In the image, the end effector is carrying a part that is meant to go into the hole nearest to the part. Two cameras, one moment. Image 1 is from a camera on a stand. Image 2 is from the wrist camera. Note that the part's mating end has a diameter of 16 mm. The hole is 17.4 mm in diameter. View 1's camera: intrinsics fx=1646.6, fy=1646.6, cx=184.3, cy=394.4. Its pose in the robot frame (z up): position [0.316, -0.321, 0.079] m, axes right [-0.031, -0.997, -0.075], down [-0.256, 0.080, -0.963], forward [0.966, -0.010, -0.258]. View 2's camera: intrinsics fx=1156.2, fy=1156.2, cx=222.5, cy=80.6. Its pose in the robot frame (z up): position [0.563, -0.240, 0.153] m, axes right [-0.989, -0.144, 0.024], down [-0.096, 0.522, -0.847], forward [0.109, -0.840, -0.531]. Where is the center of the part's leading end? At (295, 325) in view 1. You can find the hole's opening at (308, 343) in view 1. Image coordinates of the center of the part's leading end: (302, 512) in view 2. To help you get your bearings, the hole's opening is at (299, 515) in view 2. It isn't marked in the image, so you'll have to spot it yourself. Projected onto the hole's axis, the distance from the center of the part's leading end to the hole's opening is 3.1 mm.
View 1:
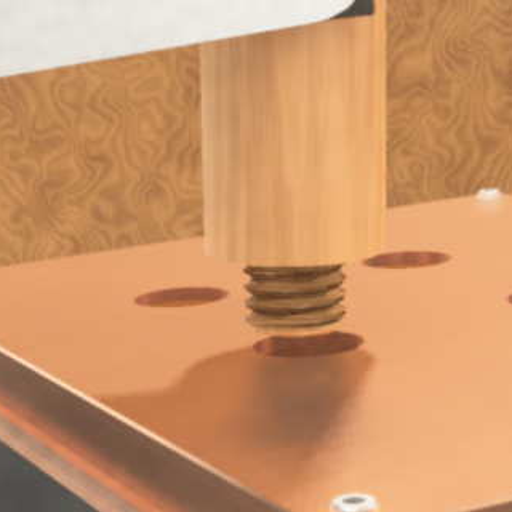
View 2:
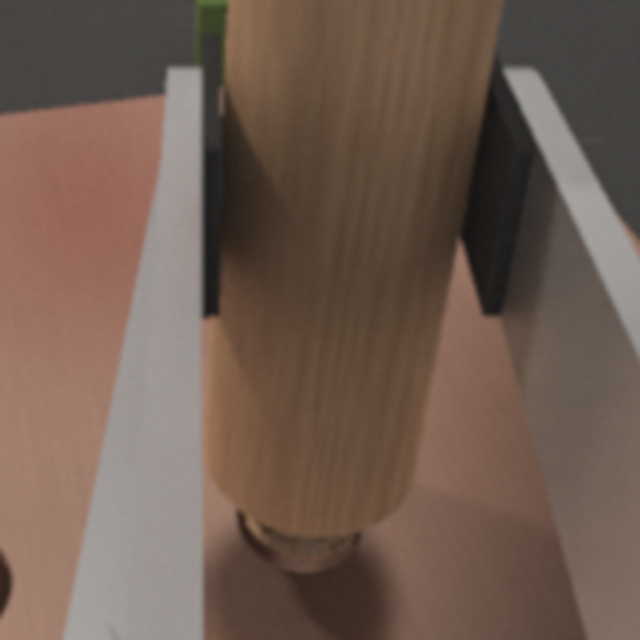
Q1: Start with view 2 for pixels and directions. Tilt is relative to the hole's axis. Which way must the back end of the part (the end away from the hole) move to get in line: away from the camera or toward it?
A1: Toward it
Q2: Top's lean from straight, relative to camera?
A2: 3° away from the camera.
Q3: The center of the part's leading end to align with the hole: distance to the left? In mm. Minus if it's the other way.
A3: +0.3
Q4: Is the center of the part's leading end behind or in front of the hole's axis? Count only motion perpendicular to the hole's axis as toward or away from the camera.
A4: In front
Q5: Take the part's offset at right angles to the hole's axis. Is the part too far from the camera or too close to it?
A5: Too close to the camera, by 1.9 mm.
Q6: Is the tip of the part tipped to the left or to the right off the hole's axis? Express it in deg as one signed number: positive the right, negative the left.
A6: -1
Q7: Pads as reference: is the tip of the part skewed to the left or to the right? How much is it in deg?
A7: 2° left
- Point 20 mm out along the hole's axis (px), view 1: (301, 215)
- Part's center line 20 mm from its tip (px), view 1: (293, 196)
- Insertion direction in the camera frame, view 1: [0.07, 0.96, 0.26]
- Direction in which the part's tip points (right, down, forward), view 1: [0.03, 0.96, 0.27]
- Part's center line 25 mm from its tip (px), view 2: (318, 372)
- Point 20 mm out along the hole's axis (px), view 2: (309, 413)
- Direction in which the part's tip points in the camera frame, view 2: [-0.05, 0.87, 0.49]
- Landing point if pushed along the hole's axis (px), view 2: (300, 527)
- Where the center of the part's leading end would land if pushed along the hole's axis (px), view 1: (296, 345)
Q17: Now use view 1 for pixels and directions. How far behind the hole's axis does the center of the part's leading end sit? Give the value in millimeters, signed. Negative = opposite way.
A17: -0.4
